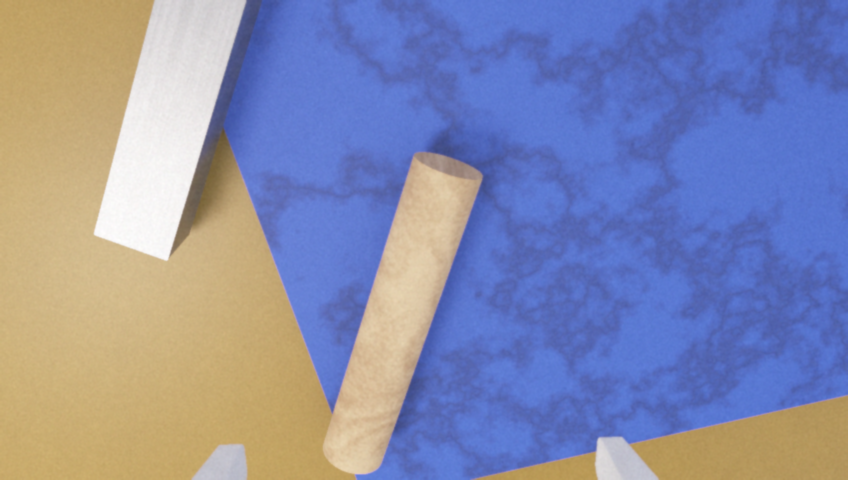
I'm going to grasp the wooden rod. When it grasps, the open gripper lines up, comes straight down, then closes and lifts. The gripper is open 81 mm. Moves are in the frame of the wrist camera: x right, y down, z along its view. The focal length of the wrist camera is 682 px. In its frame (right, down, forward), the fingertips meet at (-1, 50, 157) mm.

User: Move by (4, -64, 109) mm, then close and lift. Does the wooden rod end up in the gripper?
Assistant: No

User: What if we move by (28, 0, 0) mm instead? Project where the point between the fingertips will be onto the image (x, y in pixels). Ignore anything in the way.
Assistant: (543, 455)

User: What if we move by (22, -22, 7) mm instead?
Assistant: (514, 355)

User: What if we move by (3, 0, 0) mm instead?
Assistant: (435, 455)

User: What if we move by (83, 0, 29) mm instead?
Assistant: (725, 421)

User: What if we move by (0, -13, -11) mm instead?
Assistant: (421, 410)

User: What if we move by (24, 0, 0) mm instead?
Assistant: (525, 455)
